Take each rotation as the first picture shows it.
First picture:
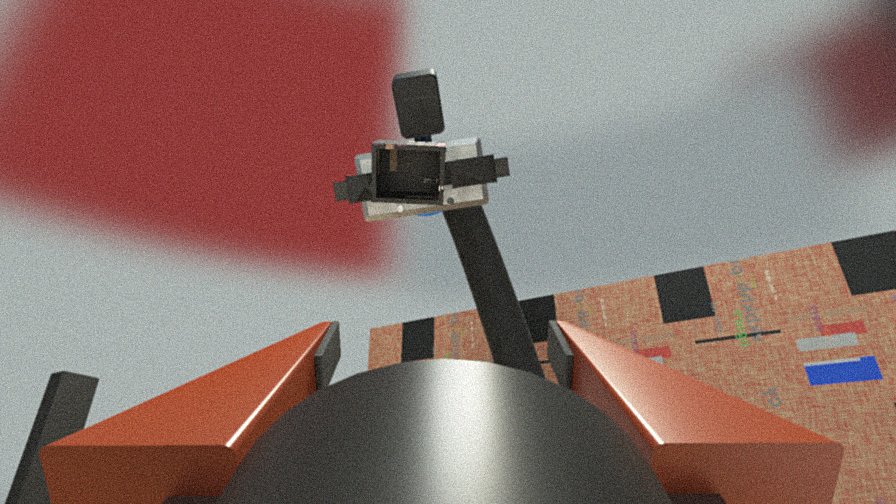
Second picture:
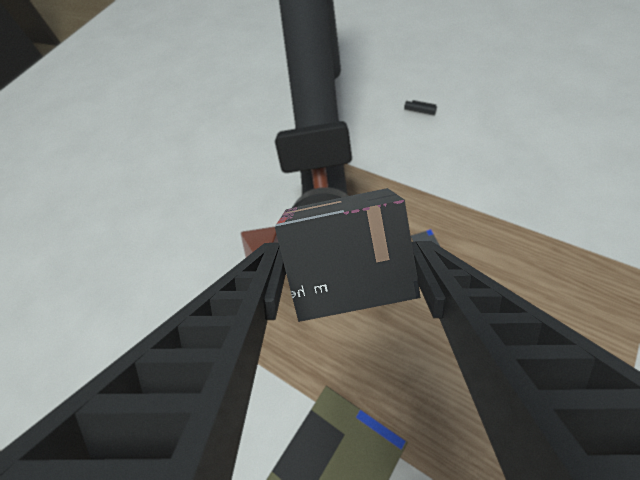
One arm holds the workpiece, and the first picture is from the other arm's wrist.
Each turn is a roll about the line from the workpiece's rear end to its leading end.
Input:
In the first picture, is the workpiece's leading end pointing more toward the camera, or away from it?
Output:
toward
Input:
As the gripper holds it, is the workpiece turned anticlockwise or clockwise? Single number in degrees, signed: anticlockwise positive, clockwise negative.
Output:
-11
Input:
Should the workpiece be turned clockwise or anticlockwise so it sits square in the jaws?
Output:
anticlockwise
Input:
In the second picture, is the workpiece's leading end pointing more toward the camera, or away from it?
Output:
away
